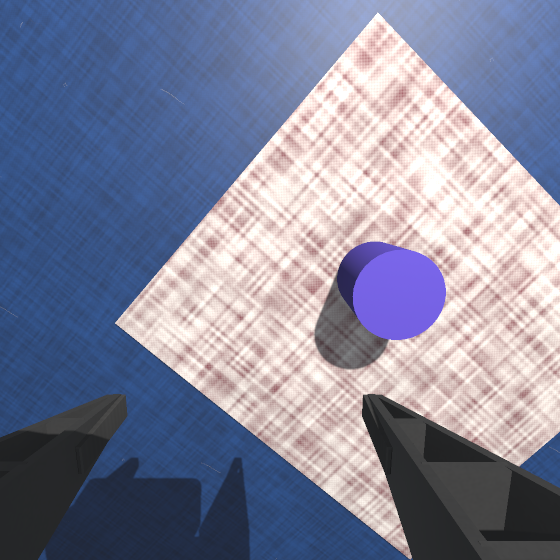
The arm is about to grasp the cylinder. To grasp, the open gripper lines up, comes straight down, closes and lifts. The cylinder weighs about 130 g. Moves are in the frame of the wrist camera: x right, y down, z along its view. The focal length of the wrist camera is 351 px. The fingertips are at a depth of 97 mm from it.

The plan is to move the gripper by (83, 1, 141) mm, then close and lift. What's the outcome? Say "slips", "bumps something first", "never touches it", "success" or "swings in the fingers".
slips

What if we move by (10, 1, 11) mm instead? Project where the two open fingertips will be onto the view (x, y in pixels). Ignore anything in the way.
(176, 396) and (388, 397)

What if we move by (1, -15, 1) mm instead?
(131, 351) and (364, 351)

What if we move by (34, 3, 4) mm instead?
(252, 409) and (478, 409)

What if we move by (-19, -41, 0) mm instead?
(58, 258) and (293, 258)
